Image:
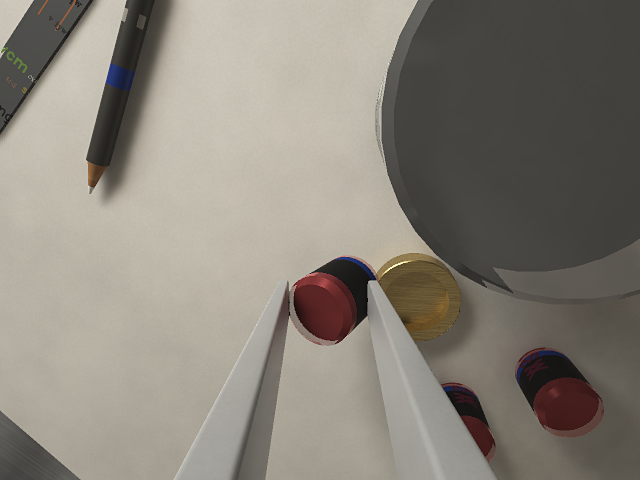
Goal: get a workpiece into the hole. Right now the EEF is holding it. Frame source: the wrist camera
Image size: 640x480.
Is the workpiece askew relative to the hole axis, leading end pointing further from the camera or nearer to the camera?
Further

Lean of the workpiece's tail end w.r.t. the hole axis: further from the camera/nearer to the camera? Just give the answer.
Nearer

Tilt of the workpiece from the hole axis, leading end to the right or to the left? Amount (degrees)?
22 deg right

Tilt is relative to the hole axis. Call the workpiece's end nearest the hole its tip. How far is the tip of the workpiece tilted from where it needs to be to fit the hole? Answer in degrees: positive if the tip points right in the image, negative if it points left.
+22°

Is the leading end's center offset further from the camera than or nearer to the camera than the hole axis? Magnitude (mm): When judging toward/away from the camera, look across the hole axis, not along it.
15.5 mm nearer

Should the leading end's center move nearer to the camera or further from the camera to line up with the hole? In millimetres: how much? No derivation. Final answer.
15.5 mm further

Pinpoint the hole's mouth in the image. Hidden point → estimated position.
(415, 302)

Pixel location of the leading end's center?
(353, 284)

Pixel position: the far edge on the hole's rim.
(418, 331)

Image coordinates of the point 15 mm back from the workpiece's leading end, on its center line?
(335, 298)

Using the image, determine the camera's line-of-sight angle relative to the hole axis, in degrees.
25

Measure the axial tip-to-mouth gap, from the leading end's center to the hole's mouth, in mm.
14.6

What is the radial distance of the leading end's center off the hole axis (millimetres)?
27.3

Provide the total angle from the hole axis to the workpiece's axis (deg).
22
